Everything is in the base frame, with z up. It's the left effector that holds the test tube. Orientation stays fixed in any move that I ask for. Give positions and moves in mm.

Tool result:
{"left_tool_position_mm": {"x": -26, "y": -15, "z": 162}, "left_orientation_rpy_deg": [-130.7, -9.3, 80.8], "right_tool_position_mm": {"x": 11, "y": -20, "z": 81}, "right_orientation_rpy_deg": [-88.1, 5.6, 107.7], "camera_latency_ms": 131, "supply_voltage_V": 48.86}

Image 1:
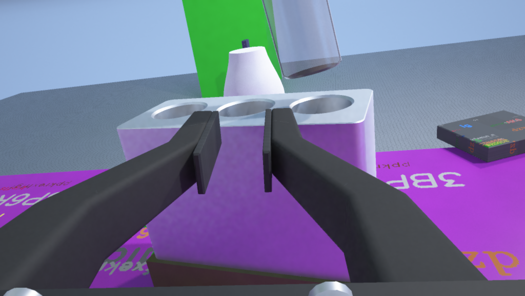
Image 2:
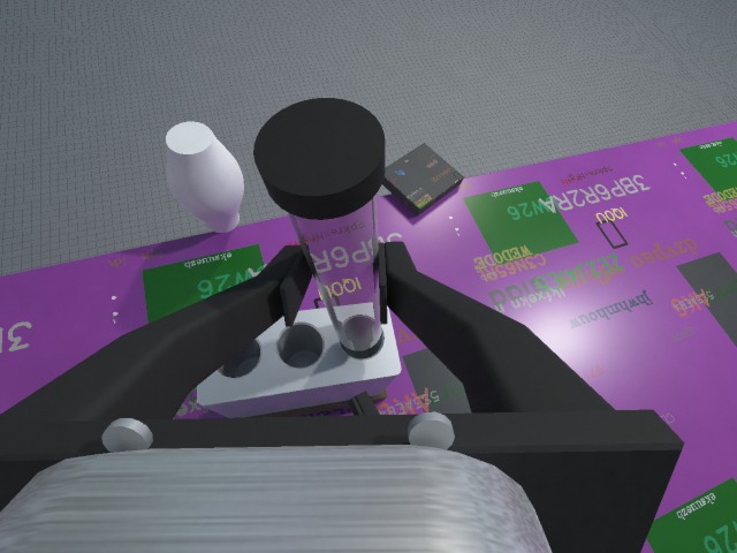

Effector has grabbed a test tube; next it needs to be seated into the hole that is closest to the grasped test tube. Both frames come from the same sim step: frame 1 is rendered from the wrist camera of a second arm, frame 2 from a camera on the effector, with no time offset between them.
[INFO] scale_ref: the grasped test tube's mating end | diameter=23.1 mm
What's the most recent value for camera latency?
131 ms
